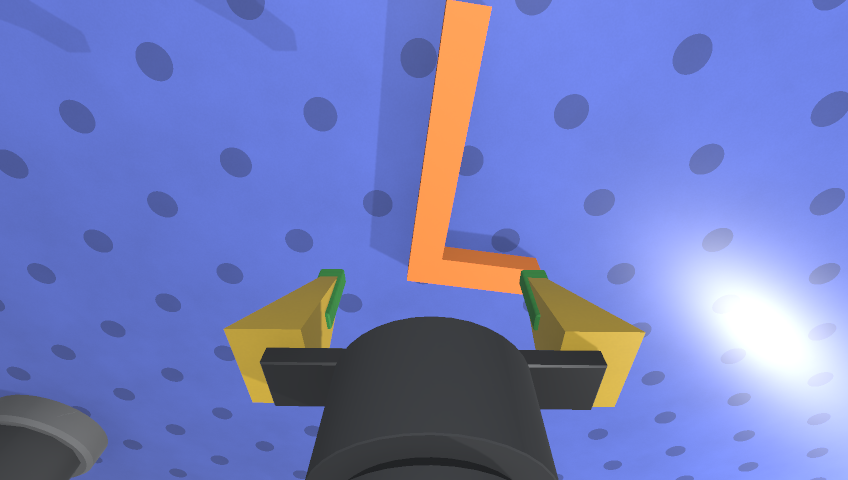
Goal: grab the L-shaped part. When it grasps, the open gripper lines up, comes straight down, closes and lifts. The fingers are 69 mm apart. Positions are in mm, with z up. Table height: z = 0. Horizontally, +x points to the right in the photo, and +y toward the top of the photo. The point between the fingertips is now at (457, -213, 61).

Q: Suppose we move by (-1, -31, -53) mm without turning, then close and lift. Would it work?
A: No.

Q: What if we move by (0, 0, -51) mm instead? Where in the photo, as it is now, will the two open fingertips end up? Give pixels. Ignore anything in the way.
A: (364, 214) and (500, 214)

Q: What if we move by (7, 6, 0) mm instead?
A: (361, 263) and (539, 263)

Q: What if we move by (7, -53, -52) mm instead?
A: (384, 293) and (502, 294)

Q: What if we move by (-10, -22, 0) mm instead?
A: (328, 316) and (489, 317)

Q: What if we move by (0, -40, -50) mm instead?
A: (370, 277) and (493, 278)

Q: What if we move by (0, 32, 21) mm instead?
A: (321, 234) and (546, 235)

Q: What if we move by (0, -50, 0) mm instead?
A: (357, 360) and (505, 362)
